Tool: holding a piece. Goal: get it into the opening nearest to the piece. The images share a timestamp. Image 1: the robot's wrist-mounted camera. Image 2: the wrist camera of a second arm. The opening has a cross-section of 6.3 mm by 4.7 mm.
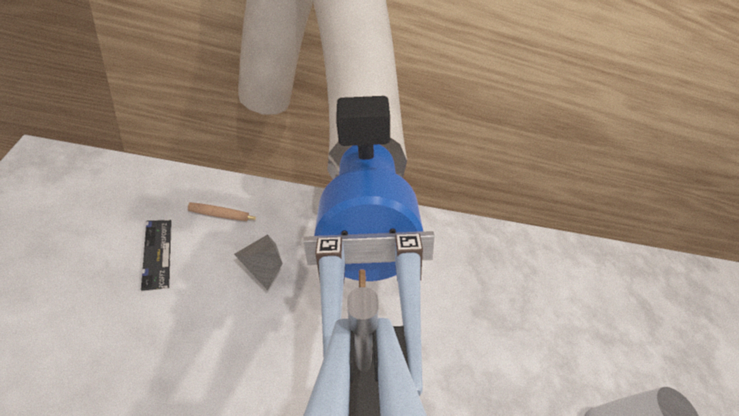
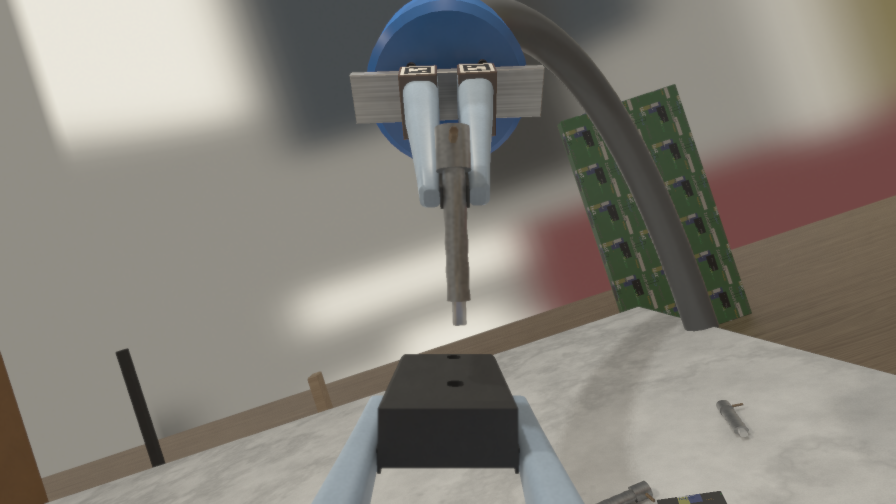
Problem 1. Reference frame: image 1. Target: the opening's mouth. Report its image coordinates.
(367, 358)
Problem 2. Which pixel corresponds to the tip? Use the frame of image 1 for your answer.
(363, 364)
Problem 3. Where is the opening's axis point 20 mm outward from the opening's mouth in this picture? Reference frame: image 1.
(366, 342)
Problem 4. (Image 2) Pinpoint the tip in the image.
(459, 324)
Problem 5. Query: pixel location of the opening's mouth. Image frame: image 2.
(455, 383)
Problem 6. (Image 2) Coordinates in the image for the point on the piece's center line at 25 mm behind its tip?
(456, 240)
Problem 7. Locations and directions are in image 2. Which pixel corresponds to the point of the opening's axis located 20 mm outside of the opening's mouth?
(455, 312)
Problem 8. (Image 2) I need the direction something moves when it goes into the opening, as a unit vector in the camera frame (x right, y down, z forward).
[0.00, 1.00, -0.01]
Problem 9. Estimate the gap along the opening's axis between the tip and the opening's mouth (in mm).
15
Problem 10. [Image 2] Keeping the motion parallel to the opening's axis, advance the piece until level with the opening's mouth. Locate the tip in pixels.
(459, 376)
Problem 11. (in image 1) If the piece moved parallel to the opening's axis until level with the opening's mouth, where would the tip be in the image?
(365, 375)
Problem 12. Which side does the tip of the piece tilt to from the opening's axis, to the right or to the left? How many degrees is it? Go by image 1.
2 degrees left
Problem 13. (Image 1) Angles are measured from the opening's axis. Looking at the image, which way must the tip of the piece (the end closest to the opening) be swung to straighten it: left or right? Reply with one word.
right
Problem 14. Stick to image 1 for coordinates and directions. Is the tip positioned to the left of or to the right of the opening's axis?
left
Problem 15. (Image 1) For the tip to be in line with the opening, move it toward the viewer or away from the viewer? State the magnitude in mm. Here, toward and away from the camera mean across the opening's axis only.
8 mm away
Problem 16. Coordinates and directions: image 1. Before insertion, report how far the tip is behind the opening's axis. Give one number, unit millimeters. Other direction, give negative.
-8
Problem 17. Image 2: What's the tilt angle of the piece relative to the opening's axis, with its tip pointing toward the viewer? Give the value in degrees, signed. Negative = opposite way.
0
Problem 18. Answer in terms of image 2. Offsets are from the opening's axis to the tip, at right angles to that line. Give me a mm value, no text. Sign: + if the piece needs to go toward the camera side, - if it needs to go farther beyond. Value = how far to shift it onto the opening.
8
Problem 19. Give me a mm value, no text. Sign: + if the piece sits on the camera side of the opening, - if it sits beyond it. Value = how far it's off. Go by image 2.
-8
